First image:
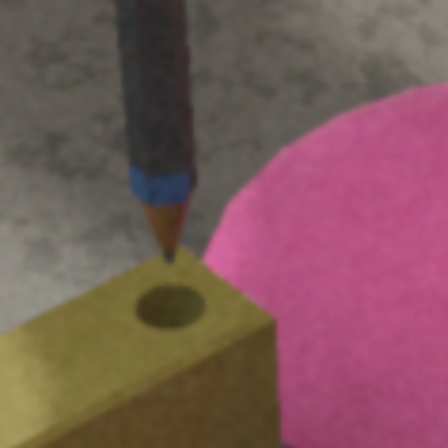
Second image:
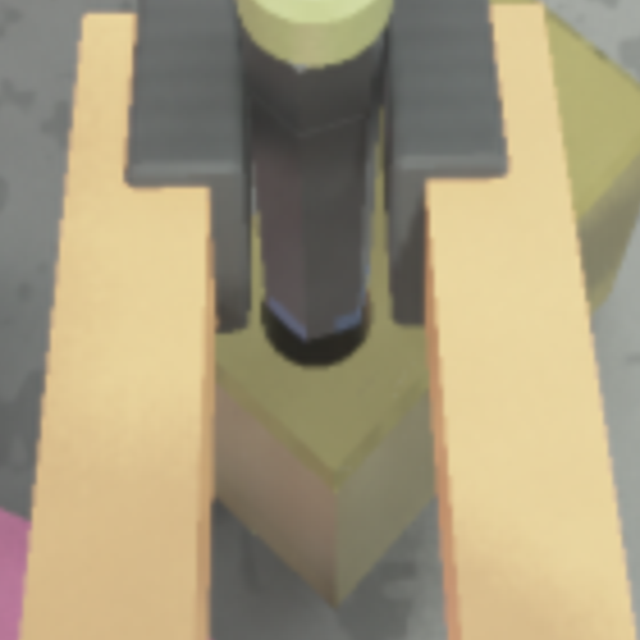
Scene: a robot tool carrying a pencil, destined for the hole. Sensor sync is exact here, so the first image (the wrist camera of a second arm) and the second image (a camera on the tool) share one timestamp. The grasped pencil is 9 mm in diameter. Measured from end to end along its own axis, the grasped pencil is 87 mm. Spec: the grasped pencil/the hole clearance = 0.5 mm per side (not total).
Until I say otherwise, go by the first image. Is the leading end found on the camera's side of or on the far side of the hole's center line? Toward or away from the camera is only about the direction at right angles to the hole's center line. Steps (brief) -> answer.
The first image: leading end at [170, 264], hole at [170, 306]
The second image: leading end at [318, 324], hole at [316, 312]
Let g be the gap along the axis, d the offset away from the first image's camera, and s the offset to the right in the first image
s ≈ 0.4 mm
In the first image it looks 6.0 mm out along the axis: 0.77 g + 0.63 d = 6.0
In the second image it looks -1.0 mm out along the axis: 0.27 g - 0.94 d - 0.2 s = -1.0
Solving: g = 5.7 mm, d = 2.6 mm
=> far side
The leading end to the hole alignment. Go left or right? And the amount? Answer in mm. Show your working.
Leading end at [170, 264], hole at [170, 306]
Gap along the axis ≈ 5.5 mm
Pushed straight in, it lands at [172, 294]
Its miss has a component of 3.0 px right
Scale that way ≈ 7.16 px/mm
Offset = 3.0 / 7.16 = 0.4 mm
=> left, 0.4 mm
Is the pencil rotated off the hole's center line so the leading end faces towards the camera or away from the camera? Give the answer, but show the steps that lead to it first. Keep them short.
Leading end at [170, 264]
30 mm back along its center line: [156, 76]
If it were straight, that would be at [155, 81]
The difference has a component of 4.6 px away from the camera
At about 4.3 px/mm, that's 4.6 / 4.3 = 1.1 mm
Its upper end leans asin(1.1 / 30) = 2° that way, so its leading end points towards the camera
=> towards
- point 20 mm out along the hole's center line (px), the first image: [161, 191]
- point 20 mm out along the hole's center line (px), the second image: [315, 245]
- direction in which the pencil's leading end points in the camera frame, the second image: [-0.02, 0.44, 0.90]
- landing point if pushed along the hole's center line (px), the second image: [318, 341]
